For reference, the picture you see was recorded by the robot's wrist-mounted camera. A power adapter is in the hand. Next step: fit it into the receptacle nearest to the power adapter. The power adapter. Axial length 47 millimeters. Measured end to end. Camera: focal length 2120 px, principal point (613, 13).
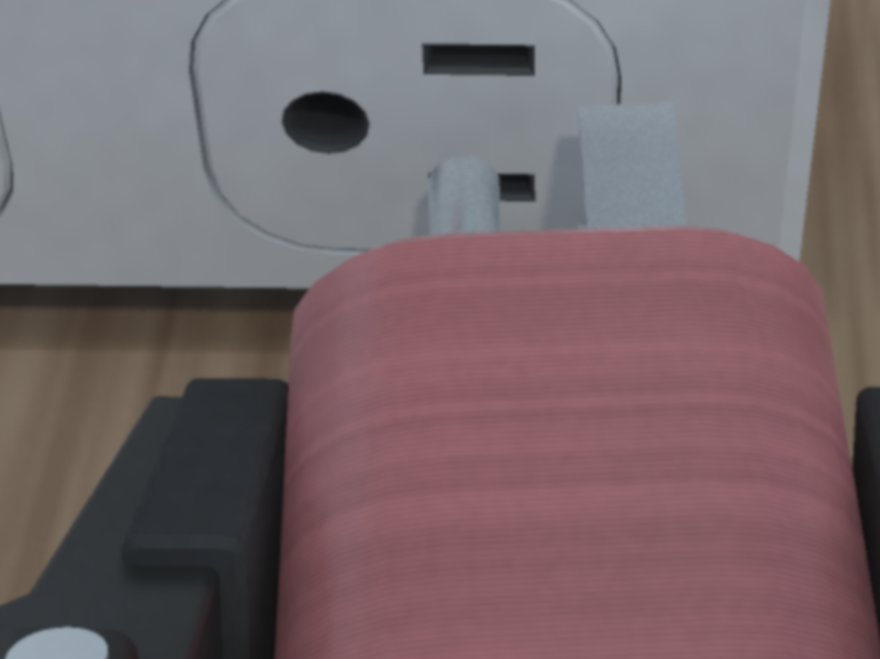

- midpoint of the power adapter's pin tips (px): (548, 171)
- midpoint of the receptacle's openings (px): (408, 124)
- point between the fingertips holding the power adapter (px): (573, 484)
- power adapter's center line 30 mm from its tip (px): (569, 559)
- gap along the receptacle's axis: 5.0 mm
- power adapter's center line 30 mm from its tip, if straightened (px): (537, 538)
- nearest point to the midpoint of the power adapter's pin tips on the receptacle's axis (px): (403, 174)

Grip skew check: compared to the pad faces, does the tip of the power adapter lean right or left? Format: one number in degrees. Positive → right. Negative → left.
-4

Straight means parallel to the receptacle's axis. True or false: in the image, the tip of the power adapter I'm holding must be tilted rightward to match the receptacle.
True

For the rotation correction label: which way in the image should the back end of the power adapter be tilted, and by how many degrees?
Left, 4°

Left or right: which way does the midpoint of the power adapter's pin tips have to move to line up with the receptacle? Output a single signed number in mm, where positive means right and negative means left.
-10.0

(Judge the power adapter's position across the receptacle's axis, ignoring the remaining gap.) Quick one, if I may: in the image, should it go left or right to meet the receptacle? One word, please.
left

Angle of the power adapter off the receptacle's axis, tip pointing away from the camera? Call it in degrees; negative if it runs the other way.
-4

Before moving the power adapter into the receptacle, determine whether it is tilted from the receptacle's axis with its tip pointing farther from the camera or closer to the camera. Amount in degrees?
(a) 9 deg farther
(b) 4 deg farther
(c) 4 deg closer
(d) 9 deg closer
c

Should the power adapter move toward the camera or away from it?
away

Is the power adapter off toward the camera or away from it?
toward
